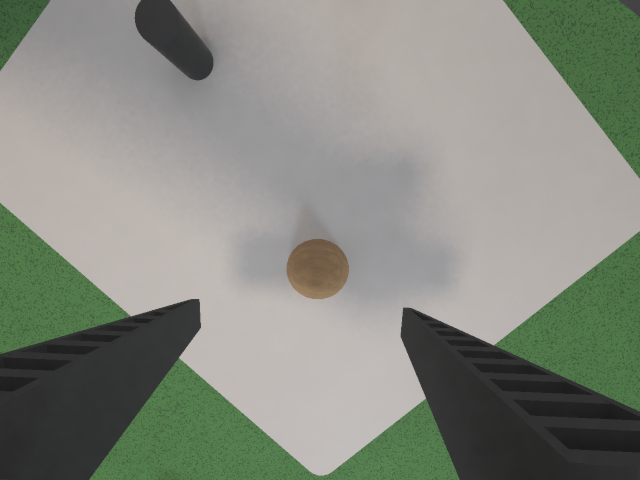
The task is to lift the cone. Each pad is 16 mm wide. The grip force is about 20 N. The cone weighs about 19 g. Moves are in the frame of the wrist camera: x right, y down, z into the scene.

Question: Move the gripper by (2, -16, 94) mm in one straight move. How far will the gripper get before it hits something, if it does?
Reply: About 88 mm
